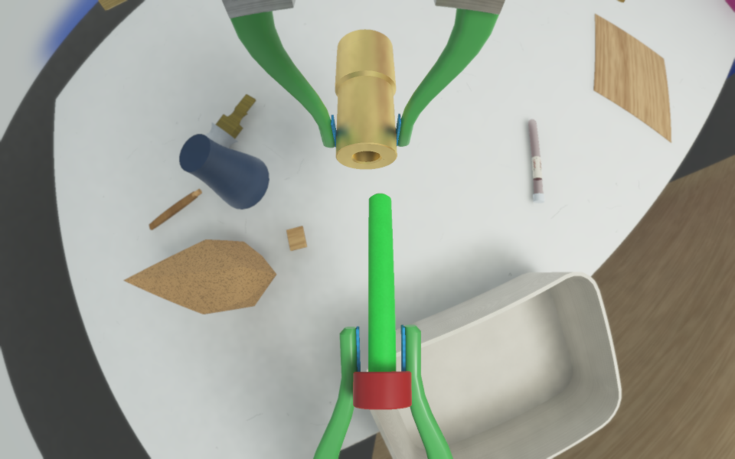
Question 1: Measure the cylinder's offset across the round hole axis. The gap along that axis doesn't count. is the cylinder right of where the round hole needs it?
yes
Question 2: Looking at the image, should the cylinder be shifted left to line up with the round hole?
Yes
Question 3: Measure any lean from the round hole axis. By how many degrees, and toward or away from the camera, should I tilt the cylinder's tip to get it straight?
15.0 degrees, toward the camera.
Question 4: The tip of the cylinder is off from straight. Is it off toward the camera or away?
away
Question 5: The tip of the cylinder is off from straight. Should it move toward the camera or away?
toward
